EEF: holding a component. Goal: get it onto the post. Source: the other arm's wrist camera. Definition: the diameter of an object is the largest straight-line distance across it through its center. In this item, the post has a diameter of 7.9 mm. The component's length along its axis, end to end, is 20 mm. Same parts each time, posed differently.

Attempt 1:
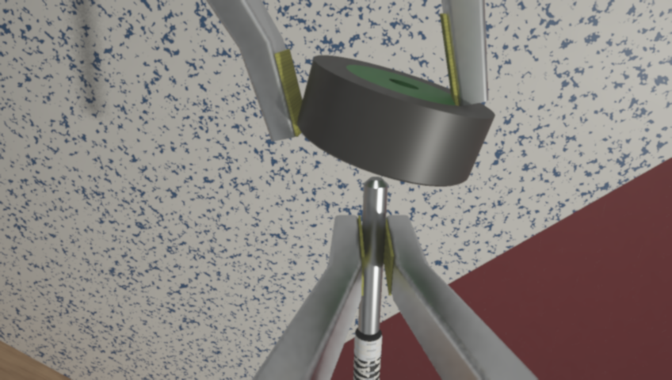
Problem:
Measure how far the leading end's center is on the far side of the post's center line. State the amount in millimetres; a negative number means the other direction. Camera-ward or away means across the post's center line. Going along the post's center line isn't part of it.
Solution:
-0.1

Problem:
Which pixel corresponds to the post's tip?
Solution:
[376, 178]

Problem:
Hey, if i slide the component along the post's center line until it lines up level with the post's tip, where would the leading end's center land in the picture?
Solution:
[380, 178]

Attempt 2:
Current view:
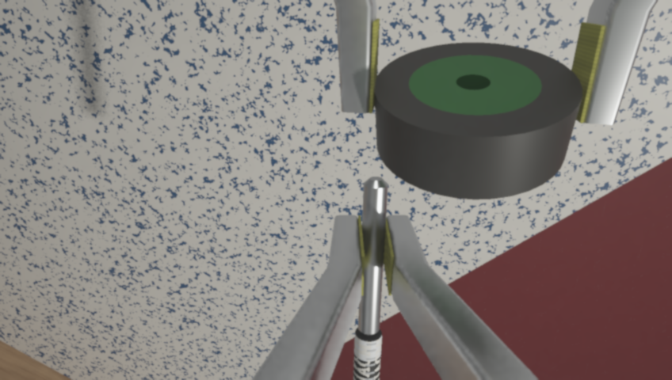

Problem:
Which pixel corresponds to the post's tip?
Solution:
[376, 178]

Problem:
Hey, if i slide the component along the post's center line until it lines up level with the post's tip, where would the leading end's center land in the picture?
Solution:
[461, 181]

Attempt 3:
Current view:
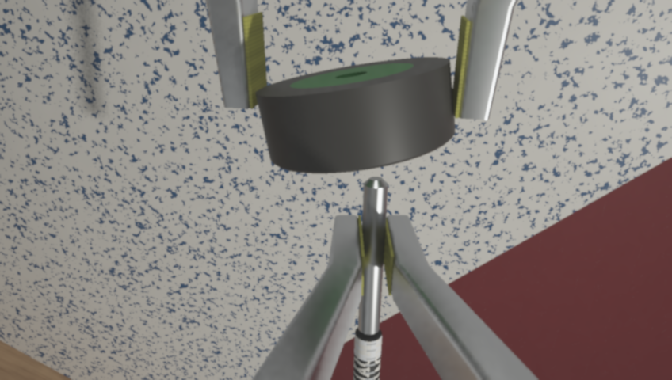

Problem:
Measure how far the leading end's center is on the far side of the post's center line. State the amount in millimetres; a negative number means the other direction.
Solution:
-5.1

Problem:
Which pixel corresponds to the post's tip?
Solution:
[376, 178]

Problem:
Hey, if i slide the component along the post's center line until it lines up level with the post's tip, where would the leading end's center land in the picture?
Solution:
[359, 183]

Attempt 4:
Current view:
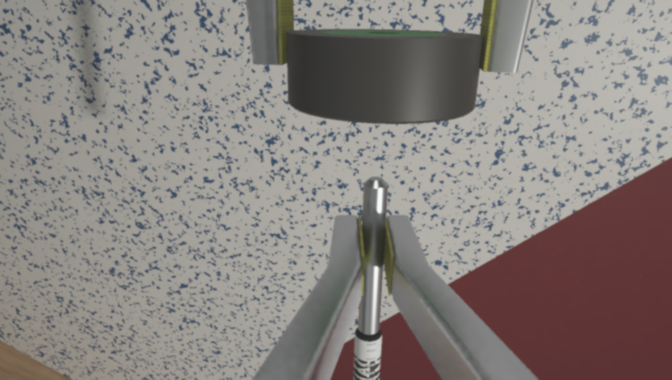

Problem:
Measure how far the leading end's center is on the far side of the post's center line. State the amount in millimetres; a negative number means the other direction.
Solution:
0.0

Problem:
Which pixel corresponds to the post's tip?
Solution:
[376, 178]

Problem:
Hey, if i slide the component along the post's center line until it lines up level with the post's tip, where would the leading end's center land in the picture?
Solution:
[376, 178]

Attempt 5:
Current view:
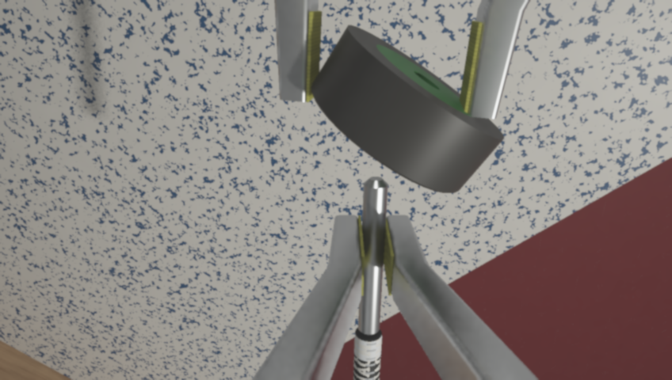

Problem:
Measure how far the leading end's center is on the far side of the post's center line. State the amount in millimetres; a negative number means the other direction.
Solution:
0.0

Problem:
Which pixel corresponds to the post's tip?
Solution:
[376, 178]

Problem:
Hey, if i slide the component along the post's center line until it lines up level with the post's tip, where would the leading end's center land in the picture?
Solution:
[384, 179]

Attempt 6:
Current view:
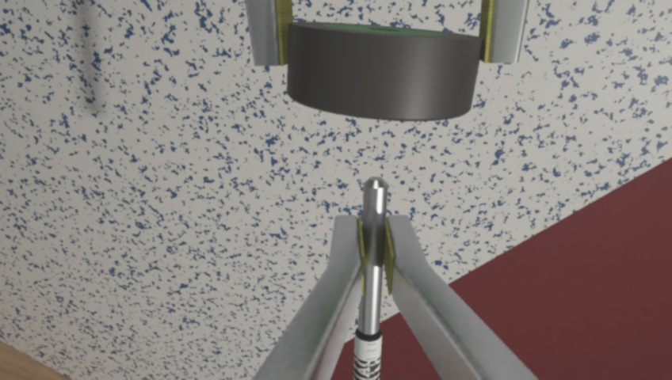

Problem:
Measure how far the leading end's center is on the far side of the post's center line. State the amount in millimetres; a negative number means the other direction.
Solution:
1.7

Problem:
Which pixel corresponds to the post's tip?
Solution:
[376, 178]

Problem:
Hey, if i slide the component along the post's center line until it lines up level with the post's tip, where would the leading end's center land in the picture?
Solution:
[373, 176]

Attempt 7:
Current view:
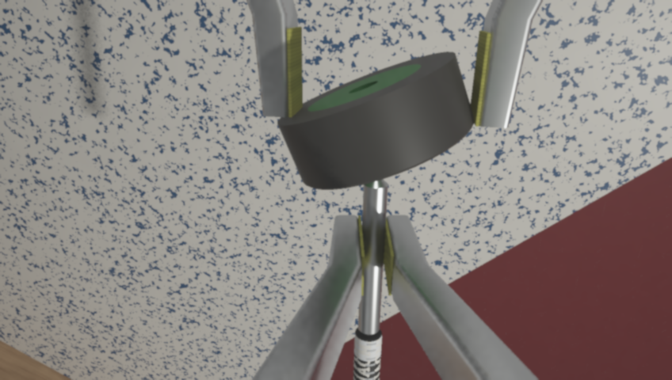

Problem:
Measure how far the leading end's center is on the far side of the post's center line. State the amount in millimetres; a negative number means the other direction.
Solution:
-1.0

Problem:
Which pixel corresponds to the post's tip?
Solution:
[376, 178]

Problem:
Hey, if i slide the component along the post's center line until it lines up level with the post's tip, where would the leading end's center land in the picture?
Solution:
[383, 180]

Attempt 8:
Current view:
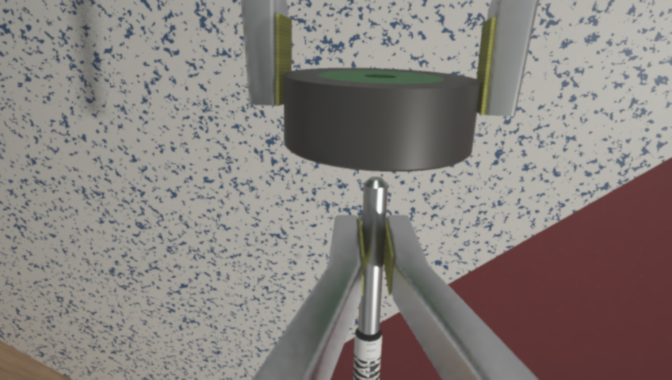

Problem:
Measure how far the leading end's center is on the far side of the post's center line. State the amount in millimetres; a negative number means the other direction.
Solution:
-5.5

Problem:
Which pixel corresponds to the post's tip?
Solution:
[376, 178]

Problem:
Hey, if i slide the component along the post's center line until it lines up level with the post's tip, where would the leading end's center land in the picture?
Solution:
[374, 184]
